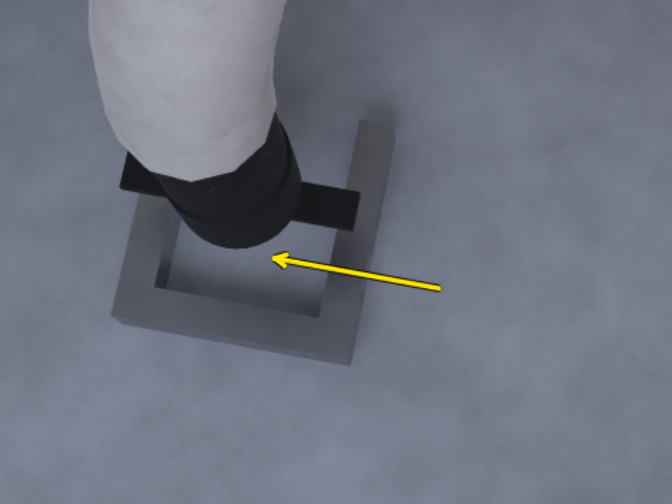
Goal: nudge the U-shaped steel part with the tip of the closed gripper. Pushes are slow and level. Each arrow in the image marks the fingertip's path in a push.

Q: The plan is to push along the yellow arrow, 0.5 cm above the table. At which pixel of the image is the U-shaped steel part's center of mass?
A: (252, 250)

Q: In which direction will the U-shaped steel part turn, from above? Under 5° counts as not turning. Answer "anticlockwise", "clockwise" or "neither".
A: neither
